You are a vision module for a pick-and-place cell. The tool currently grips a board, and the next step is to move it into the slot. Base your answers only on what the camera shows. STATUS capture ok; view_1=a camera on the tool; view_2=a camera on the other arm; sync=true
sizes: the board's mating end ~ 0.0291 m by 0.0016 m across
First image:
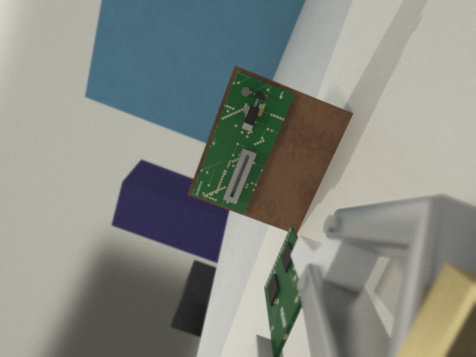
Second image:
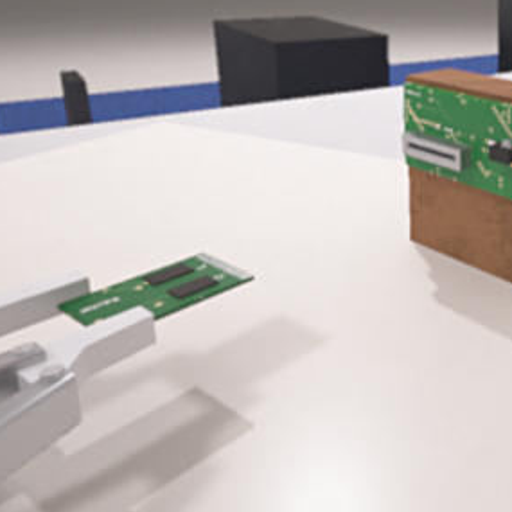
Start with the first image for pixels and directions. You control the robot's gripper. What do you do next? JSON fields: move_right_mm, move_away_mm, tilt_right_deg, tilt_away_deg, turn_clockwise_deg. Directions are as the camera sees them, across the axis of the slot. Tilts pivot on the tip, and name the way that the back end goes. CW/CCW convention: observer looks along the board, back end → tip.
{"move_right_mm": -17.6, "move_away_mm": -11.5, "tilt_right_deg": -1, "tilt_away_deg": 5, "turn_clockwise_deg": 0}
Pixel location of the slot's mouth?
(239, 177)
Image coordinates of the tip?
(278, 257)
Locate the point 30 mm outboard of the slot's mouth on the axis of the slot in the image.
(238, 191)
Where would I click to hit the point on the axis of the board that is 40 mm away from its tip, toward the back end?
(292, 309)
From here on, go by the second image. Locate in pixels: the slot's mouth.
(429, 151)
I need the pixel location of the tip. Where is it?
(228, 265)
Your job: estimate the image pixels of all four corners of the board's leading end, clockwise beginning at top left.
(203, 251), (254, 275), (255, 279), (204, 256)
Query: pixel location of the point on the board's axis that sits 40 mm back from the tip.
(99, 315)
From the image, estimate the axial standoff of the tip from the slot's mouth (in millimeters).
88.6 mm
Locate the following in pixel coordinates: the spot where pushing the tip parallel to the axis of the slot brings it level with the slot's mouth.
(425, 195)
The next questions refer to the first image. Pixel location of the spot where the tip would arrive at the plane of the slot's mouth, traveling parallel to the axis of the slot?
(267, 192)
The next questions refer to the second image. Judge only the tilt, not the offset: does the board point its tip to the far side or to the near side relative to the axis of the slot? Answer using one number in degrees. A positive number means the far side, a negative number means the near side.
+5
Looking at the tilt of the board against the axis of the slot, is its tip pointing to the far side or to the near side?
Far side
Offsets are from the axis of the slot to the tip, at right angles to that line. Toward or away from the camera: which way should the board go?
Toward the camera
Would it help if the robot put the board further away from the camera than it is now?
No
